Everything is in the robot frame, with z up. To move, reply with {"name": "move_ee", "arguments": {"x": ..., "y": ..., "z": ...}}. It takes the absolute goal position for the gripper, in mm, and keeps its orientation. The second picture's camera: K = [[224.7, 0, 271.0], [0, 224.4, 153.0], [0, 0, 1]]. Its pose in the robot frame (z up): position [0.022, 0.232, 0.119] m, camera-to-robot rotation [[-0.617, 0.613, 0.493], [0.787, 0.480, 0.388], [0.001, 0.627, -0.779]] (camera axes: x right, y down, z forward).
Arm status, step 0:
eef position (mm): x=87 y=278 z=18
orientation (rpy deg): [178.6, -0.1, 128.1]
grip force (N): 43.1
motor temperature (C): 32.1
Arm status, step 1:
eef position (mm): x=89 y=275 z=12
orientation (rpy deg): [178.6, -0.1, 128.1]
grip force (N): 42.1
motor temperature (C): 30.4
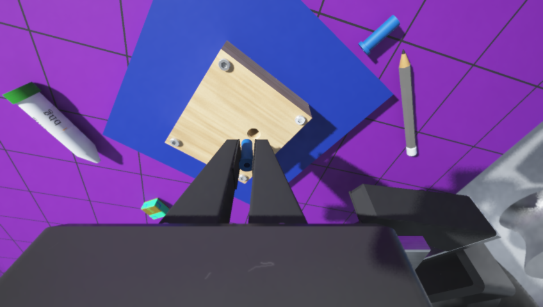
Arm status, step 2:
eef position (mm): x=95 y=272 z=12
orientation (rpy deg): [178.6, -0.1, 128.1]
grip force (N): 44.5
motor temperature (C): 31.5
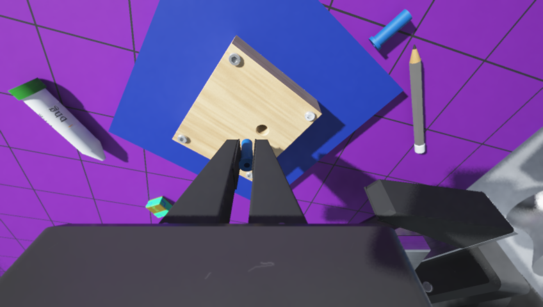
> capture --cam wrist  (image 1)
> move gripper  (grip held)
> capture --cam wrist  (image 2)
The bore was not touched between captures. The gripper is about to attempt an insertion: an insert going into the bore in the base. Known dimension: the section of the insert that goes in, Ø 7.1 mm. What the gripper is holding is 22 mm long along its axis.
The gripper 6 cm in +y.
{"name": "move_ee", "arguments": {"x": 95, "y": 332, "z": 12}}

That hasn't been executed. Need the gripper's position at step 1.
x=89 y=275 z=12
